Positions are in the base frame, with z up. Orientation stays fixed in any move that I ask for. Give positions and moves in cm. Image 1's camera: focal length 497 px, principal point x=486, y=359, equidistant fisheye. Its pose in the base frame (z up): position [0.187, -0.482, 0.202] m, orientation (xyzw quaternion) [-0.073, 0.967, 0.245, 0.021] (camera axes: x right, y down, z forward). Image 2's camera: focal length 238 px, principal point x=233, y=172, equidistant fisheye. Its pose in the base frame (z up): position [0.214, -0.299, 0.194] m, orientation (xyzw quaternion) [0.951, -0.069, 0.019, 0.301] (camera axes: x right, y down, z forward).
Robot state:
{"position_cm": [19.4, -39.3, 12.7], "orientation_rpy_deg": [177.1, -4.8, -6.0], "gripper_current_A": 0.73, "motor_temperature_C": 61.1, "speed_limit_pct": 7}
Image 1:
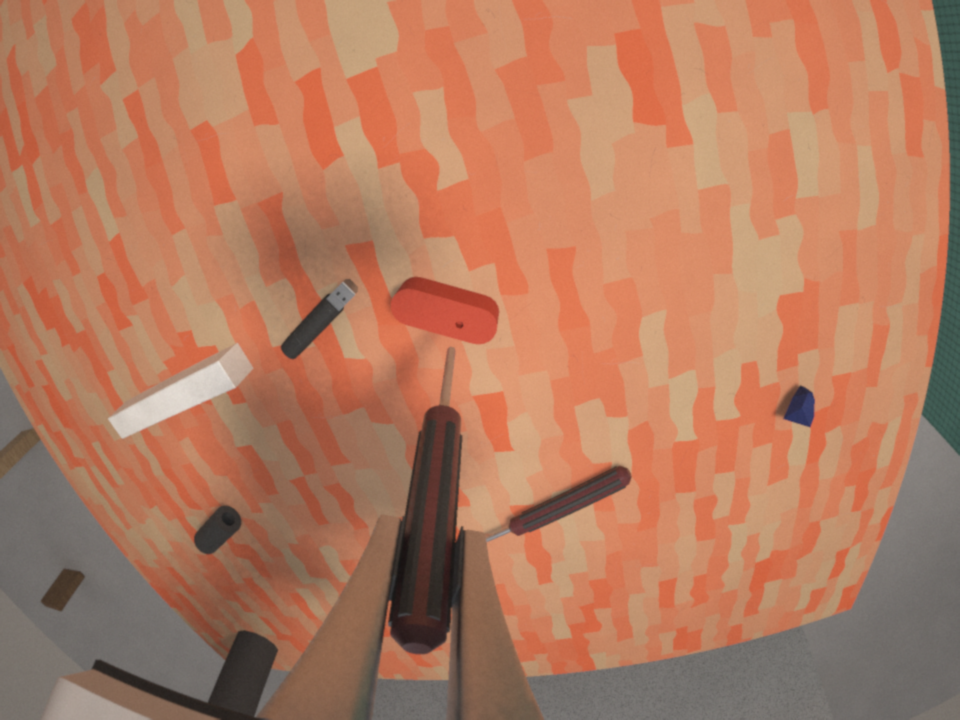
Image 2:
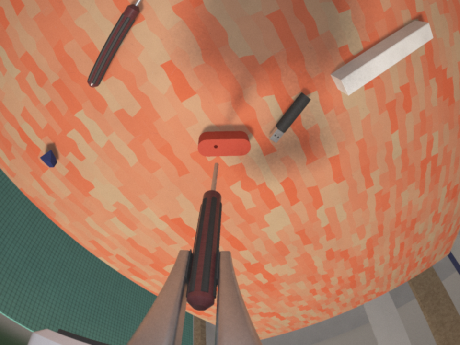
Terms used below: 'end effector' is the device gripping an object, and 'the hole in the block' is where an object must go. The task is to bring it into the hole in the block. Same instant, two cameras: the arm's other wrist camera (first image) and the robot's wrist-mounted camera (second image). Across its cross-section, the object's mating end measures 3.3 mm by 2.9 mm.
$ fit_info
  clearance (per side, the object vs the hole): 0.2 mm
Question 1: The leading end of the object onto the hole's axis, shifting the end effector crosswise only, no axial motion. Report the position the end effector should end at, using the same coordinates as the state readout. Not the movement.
[19.4, -39.2, 12.7]
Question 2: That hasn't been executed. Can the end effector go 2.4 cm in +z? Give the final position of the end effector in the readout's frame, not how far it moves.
[19.4, -39.3, 15.1]
